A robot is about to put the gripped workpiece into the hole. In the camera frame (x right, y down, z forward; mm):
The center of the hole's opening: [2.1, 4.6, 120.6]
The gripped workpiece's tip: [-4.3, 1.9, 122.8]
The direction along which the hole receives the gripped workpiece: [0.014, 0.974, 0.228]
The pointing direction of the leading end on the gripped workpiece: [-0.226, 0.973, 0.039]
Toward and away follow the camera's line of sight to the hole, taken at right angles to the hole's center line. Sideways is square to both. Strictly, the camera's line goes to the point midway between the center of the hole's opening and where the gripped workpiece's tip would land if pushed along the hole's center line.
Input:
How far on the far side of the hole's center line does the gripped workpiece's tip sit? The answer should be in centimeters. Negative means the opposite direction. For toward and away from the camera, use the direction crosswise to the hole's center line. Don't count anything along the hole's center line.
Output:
+0.3
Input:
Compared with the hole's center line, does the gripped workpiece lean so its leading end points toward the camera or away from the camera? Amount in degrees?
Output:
Toward, 10.7°
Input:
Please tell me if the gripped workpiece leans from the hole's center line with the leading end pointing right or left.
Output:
Left
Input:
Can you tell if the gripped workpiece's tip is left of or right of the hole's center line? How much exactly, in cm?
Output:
Left, 0.6 cm
